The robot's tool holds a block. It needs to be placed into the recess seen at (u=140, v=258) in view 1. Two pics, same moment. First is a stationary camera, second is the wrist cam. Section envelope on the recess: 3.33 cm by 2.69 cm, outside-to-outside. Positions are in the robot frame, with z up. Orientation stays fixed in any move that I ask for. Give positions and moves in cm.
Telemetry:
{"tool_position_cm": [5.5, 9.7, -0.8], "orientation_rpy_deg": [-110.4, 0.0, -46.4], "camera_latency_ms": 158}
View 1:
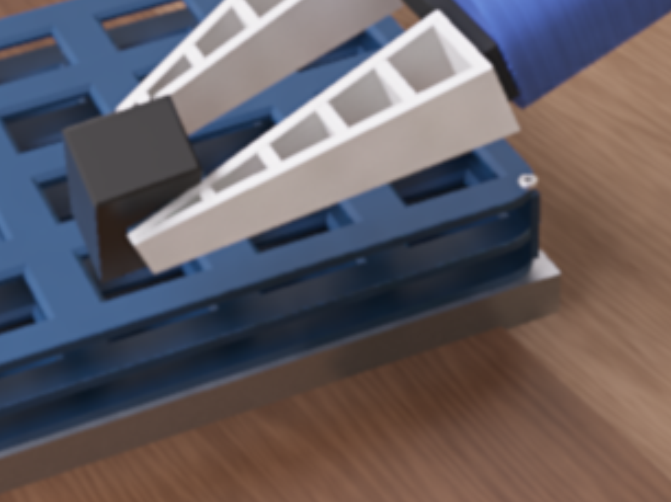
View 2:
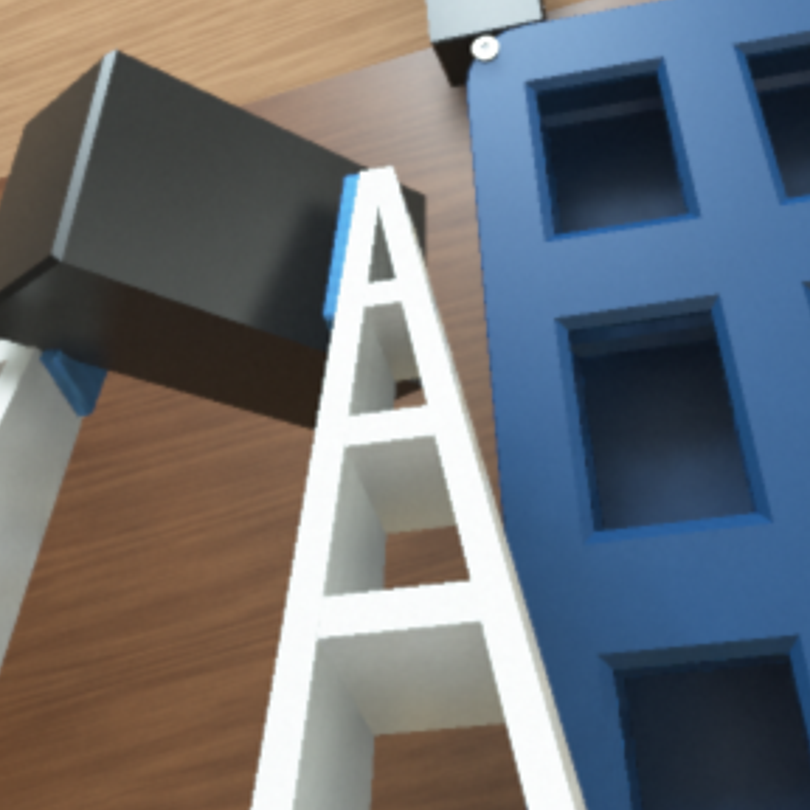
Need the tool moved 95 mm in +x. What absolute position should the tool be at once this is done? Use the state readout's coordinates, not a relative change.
[15.0, 9.7, -0.8]
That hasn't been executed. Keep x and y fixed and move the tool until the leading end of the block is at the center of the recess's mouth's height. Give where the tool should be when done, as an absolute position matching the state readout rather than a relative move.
[5.5, 9.7, -4.7]
